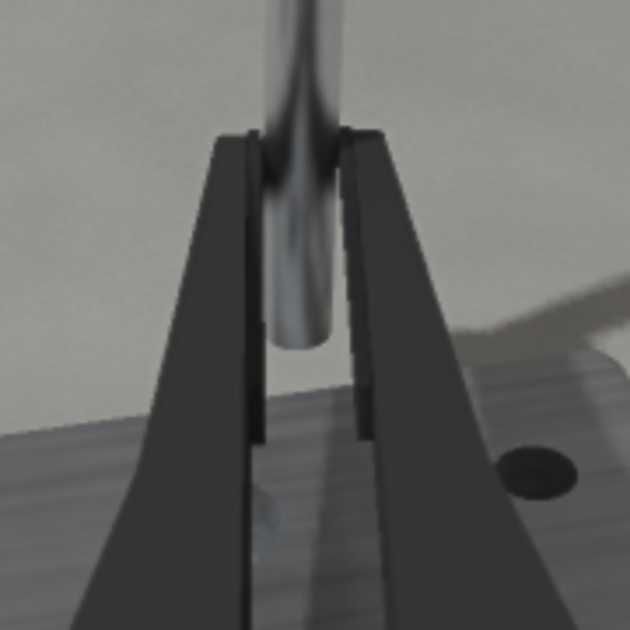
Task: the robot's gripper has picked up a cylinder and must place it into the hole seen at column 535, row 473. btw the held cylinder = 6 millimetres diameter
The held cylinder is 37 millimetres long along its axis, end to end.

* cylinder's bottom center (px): (296, 327)
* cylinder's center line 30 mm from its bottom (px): (304, 22)
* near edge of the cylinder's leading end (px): (294, 350)
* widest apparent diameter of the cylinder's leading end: 71 px
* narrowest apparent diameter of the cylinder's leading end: 45 px
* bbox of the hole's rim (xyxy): [493, 446, 577, 500]
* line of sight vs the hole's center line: 50.0°
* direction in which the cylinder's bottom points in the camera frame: [-0.02, 0.81, 0.58]
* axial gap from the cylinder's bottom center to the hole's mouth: 2.3 mm
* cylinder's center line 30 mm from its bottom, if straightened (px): (292, 11)
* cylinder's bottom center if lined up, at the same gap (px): (537, 450)
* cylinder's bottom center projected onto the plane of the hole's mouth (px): (296, 349)
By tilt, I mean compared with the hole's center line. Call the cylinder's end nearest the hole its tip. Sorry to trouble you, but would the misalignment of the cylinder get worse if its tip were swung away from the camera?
Yes
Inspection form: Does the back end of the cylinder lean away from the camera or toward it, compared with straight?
The back end leans 2.8° toward the camera.
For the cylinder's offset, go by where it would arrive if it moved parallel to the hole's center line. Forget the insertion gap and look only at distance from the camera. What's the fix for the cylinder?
Move it toward the camera.
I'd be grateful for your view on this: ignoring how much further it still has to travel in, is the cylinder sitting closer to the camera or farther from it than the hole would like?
farther
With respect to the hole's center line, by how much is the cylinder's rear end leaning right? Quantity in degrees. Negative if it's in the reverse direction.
+2.0
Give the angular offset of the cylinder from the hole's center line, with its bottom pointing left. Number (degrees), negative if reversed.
+2.0
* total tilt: 3.4°
